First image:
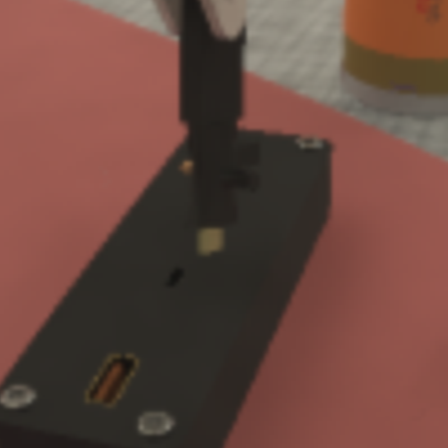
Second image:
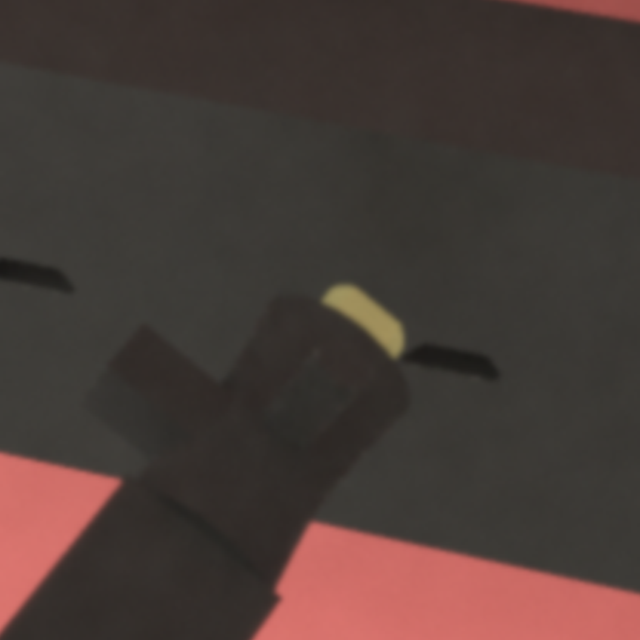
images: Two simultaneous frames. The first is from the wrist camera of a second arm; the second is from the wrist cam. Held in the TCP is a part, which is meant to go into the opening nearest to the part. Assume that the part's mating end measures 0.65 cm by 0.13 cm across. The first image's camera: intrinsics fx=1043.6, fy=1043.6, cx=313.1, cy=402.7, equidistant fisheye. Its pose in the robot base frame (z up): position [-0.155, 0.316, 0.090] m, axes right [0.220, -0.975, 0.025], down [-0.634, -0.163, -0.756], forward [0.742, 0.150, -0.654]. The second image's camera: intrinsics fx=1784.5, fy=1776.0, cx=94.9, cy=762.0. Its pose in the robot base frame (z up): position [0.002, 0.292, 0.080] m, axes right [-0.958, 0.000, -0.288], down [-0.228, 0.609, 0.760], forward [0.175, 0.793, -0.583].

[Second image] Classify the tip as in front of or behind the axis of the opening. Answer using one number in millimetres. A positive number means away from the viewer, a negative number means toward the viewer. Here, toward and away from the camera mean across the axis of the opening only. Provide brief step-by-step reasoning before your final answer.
The second image: tip at (373, 310), opening at (453, 361)
The first image: tip at (212, 249), opening at (175, 277)
Let g be the gap along the axis, d the offset away from the second image's camera, and s the offset to the right in the second image
s ≈ -6.4 mm
In the second image it looks -2.1 mm out along the axis: 0.63 g + 0.78 d + 0.03 s = -2.1
In the first image it looks 7.8 mm across the axis (right is positive): -0.9 d - 0.44 s = 7.8
Solving: g = 3.8 mm, d = -5.5 mm
Answer: -5.5
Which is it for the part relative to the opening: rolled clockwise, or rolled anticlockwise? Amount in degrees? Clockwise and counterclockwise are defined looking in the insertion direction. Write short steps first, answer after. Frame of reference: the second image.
Across its tip, its midline runs from (338, 282) to (408, 339)
Matched to the opening, that would run from (332, 295) to (414, 326)
So it's rolled about 24° clockwise
Answer: 24 degrees clockwise
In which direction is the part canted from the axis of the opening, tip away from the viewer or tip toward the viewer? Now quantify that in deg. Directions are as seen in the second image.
4 degrees toward
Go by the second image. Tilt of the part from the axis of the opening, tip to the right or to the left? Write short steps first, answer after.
Tip at (373, 310)
30 mm back along its center line: (158, 595)
If it were straight, that would be at (274, 615)
The difference has a component of 120.0 px to the left
At about 16.41 px/mm, that's 120.0 / 16.41 = 7.3 mm
Its back end leans asin(7.3 / 30) = 14° that way, so its tip points to the right
Answer: right
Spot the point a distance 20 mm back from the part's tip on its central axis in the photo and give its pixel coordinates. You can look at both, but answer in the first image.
(212, 151)
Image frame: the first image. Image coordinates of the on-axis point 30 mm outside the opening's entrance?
(167, 141)
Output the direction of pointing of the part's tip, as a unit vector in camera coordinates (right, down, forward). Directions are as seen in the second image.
[0.52, -0.71, 0.48]
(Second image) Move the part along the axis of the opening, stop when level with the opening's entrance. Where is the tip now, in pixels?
(384, 277)
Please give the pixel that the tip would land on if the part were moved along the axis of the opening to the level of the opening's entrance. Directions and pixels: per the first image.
(213, 265)
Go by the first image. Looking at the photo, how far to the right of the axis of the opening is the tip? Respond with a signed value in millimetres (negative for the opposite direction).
7.7
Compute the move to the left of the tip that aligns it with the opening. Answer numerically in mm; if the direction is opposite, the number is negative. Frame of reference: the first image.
7.7
